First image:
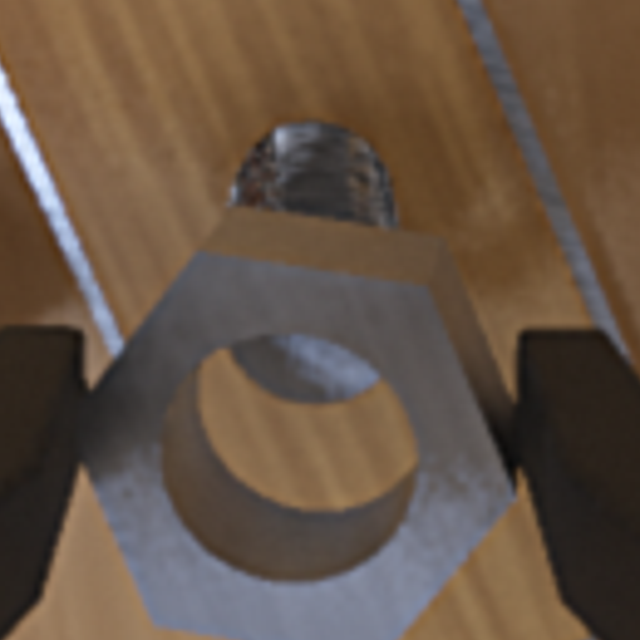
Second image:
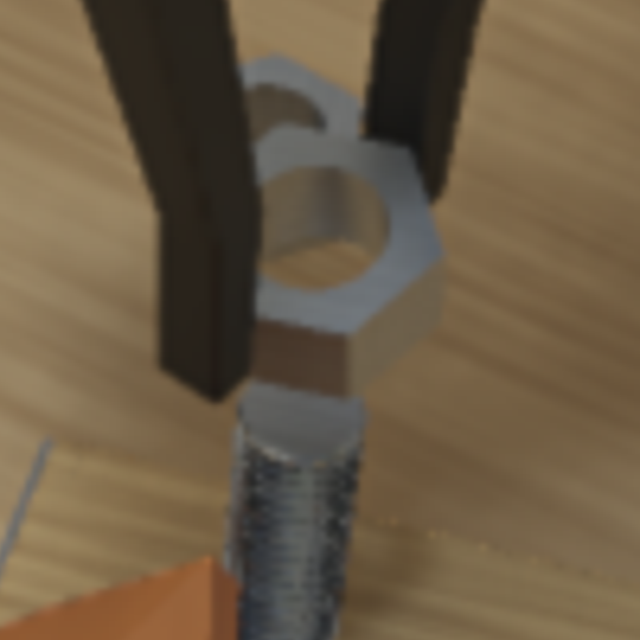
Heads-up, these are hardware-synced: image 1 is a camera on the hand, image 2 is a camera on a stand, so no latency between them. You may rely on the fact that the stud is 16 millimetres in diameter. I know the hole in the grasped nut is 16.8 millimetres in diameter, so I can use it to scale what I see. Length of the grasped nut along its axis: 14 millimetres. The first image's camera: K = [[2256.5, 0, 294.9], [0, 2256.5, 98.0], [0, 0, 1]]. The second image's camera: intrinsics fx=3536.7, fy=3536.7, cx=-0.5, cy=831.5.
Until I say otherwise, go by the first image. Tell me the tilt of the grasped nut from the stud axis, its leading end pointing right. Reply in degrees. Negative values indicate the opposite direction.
+8
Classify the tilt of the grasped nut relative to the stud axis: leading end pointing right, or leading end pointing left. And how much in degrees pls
8° right
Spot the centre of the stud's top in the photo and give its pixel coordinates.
[314, 315]
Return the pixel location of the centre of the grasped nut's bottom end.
[316, 396]
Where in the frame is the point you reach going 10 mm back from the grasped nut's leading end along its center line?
[295, 442]
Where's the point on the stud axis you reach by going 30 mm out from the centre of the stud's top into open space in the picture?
[317, 438]
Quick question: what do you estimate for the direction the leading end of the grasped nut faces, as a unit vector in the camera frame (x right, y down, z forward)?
[0.15, -0.17, 0.97]
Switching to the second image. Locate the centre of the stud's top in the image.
[302, 409]
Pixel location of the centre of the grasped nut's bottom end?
[316, 297]
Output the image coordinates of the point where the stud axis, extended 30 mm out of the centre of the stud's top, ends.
[321, 239]
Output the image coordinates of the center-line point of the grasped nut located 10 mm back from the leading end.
[315, 246]
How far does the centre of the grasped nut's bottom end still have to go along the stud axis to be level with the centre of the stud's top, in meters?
0.0204 m
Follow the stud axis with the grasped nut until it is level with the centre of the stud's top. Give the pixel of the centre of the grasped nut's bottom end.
[303, 410]
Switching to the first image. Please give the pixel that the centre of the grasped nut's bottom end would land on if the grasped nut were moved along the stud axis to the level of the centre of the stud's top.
[314, 317]
